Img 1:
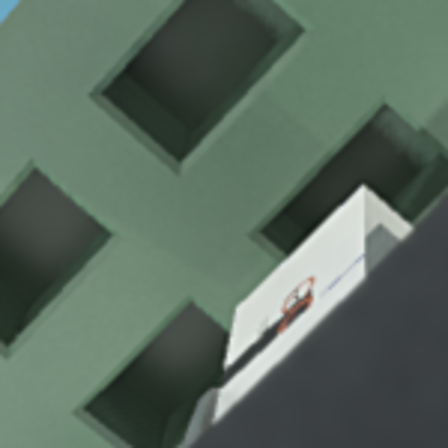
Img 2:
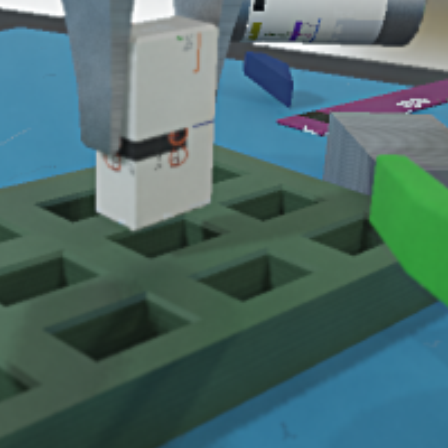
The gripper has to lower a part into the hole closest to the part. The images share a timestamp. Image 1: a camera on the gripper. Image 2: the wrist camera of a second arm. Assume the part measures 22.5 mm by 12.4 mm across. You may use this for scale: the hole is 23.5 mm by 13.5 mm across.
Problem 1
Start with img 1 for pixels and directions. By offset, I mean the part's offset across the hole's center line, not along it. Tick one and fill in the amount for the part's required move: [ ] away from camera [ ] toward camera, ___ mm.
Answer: Toward camera, 6.2 mm
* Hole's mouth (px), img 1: (360, 205)
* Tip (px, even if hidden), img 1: (336, 277)
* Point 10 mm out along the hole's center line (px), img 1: (362, 234)
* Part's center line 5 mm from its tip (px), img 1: (336, 295)
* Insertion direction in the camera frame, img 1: [0.01, -0.19, 0.98]
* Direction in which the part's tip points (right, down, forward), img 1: [0.03, -0.24, 0.97]
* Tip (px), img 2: (154, 210)
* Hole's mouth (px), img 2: (168, 234)
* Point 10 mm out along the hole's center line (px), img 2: (170, 193)
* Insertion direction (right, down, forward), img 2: [-0.06, 0.92, 0.38]
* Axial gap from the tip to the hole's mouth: 8.0 mm
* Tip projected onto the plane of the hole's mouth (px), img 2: (153, 244)
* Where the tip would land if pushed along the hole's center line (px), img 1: (336, 252)
